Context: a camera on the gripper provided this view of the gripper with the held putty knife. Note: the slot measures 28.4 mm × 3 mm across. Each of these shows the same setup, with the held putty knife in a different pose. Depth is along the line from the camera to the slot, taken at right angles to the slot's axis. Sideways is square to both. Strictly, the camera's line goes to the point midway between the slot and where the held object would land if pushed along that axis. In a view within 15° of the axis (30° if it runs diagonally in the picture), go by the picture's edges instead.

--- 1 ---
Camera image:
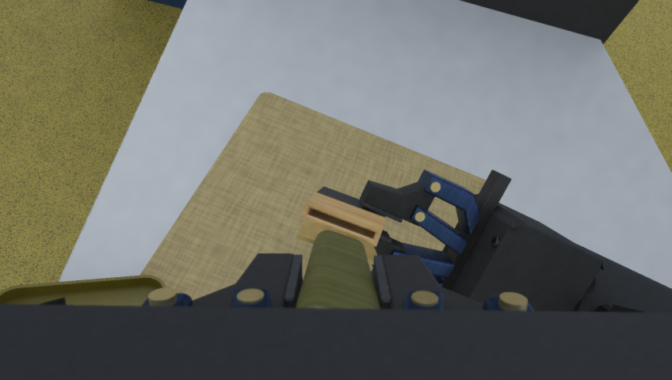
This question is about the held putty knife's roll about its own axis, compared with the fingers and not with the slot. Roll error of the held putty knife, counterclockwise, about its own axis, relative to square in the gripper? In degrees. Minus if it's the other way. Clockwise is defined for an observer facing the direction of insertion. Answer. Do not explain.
-18
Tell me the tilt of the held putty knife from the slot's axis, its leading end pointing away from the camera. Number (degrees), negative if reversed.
8
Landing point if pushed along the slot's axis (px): (342, 223)
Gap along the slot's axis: 11.7 mm

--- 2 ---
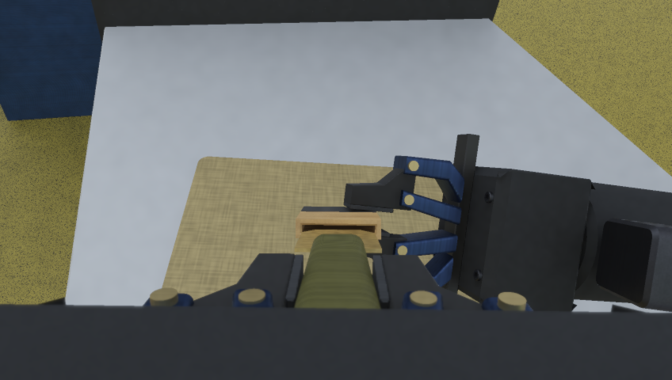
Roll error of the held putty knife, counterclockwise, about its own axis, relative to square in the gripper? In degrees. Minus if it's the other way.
0
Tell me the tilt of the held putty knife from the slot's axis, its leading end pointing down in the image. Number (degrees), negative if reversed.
0
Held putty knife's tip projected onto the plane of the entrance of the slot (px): (338, 229)
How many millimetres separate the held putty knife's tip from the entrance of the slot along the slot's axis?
Hard to tell from nearly end-on: about 0 to 8 mm. A look from the side would settle it.

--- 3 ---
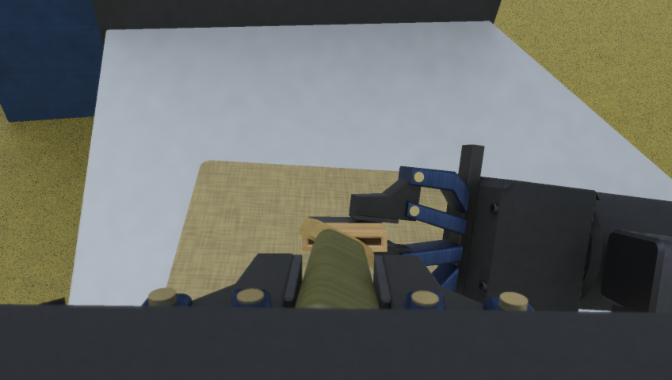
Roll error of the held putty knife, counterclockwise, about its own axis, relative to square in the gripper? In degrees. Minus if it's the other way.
-25
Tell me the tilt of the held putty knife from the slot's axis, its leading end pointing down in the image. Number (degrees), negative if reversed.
0
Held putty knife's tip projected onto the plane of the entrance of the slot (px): (338, 229)
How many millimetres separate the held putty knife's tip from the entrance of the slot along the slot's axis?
Hard to tell from nearly end-on: about 0 to 9 mm. A look from the side would settle it.

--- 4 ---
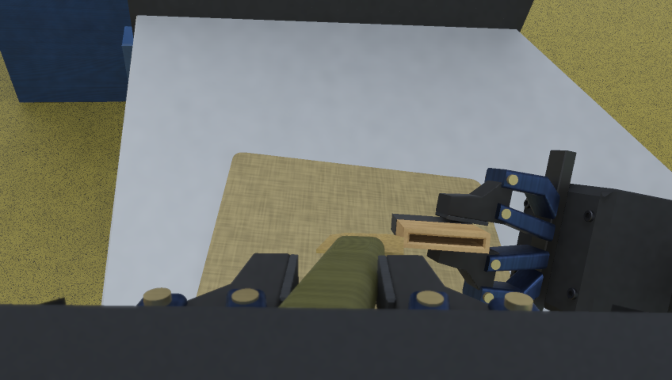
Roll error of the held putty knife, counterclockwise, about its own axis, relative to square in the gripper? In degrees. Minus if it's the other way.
0
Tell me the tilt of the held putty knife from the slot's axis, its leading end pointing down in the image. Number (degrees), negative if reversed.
1
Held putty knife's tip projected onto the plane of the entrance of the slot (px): (368, 233)
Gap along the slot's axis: 1.3 mm
